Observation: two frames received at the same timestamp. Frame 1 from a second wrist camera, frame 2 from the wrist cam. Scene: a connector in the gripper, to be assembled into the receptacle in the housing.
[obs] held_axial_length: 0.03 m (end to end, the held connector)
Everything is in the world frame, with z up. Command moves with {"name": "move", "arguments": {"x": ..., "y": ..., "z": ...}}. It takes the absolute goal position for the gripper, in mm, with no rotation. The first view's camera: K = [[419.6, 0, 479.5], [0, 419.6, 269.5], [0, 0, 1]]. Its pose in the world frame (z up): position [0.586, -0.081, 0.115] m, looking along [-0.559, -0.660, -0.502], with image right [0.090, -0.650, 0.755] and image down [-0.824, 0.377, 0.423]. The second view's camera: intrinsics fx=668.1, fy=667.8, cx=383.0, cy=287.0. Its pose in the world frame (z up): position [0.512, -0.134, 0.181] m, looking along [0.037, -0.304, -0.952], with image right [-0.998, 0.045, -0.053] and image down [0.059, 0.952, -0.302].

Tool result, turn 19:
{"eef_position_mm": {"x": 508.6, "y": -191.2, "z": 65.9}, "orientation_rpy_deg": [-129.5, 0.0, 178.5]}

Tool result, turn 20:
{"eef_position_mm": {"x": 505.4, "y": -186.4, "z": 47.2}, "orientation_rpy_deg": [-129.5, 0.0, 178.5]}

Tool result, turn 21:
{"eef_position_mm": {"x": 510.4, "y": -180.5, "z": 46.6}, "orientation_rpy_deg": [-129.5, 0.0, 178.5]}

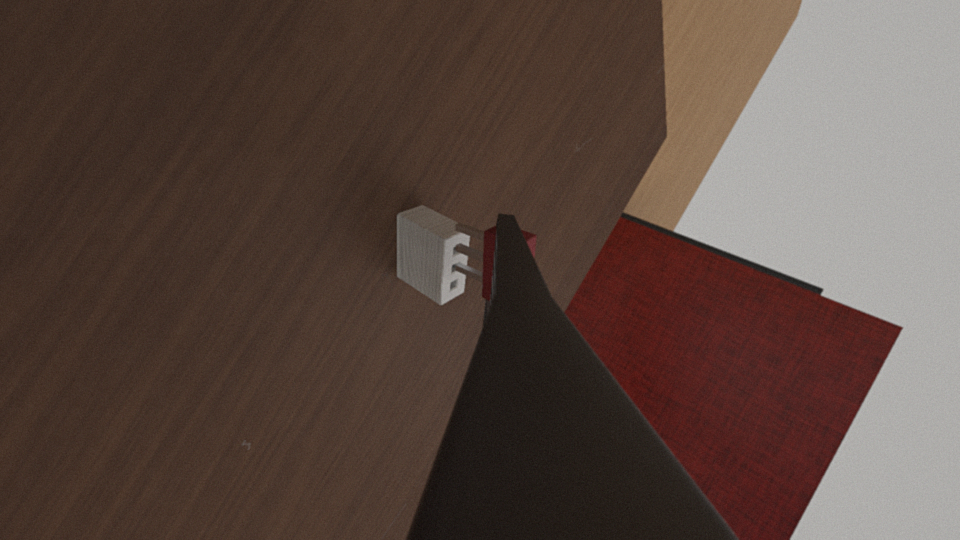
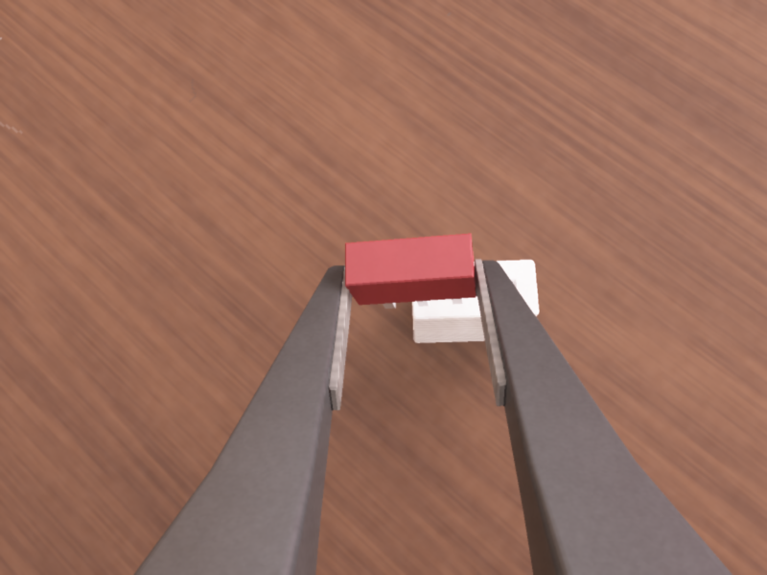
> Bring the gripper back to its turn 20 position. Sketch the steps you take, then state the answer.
Now at {"x": 510.4, "y": -180.5, "z": 46.6}
Move by {"x": -5.0, "y": -5.9, "z": 0.6}
x: 510.4 - 5.0 = 505.4
y: -180.5 - 5.9 = -186.4
z: 46.6 + 0.6 = 47.2
So: {"name": "move", "arguments": {"x": 505.4, "y": -186.4, "z": 47.2}}
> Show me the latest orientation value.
[-129.5, 0.0, 178.5]
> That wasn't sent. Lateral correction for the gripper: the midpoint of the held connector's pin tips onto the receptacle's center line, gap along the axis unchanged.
{"name": "move", "arguments": {"x": 498.0, "y": -183.9, "z": 46.6}}
